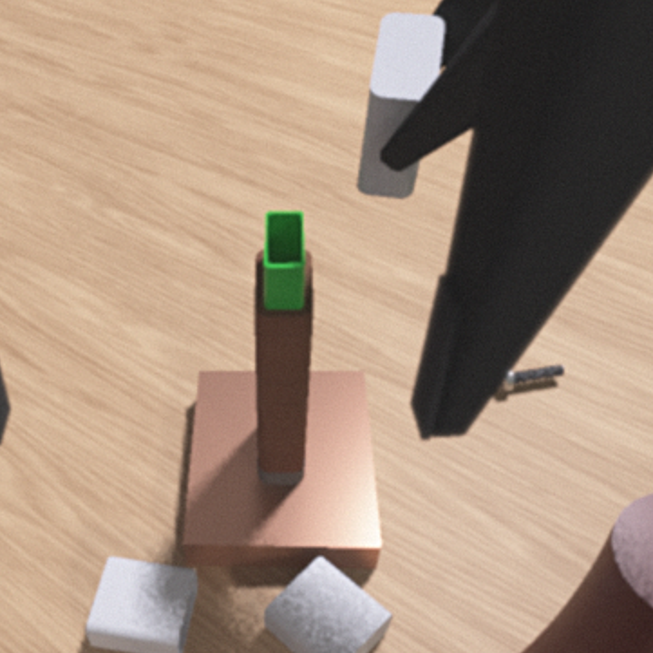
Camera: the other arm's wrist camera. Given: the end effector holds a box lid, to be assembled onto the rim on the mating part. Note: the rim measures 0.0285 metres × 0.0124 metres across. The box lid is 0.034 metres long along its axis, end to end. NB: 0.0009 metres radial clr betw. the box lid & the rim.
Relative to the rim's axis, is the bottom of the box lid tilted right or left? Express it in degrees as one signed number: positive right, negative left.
-1
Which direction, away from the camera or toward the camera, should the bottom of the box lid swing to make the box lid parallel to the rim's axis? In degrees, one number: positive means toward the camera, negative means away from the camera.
12
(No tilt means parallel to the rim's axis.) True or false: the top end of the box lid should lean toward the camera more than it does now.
False
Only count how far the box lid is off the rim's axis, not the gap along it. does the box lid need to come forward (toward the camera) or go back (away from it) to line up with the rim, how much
forward, 15.6 mm
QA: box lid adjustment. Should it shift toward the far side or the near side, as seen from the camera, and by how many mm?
Near side, 15.6 mm
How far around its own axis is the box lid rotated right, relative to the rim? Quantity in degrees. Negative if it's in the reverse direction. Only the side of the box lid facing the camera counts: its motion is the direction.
-10
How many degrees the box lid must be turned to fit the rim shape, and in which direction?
10° counterclockwise
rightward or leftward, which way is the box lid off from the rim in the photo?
rightward
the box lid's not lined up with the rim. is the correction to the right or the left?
to the left
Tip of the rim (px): [284, 237]
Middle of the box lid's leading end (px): [389, 157]
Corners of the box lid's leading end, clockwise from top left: [368, 116], [422, 121], [412, 201], [354, 194]
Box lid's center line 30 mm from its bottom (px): [405, 69]
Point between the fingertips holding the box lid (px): [393, 123]
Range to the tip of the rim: 24.1 cm
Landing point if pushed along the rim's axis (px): [382, 211]
